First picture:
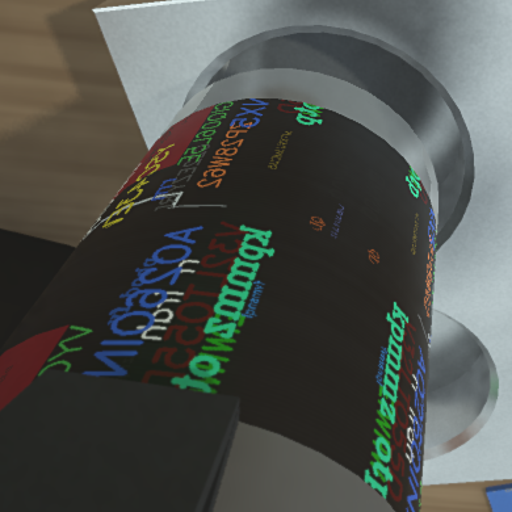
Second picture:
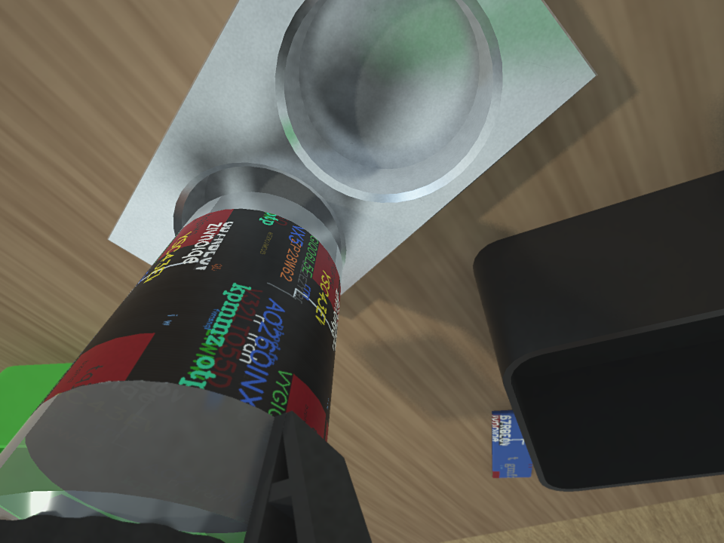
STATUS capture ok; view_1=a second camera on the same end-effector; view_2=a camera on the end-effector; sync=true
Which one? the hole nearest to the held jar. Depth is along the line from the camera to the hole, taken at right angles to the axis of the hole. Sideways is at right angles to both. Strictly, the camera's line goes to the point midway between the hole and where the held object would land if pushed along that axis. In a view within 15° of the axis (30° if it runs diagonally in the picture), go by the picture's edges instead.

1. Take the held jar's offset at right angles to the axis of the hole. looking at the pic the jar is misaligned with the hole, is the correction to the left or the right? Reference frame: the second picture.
to the left

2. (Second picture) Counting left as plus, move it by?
3.6 mm

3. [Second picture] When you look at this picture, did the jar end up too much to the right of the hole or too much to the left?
right

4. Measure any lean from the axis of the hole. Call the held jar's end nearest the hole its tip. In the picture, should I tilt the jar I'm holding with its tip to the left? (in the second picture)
No

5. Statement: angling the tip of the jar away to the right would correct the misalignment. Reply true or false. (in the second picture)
true

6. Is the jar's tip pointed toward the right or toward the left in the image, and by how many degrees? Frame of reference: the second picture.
Toward the left, 1.9°

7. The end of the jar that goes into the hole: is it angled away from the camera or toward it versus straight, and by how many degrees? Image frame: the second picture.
Away from the camera, 3.3°

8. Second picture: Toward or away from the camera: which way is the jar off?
Away from the camera
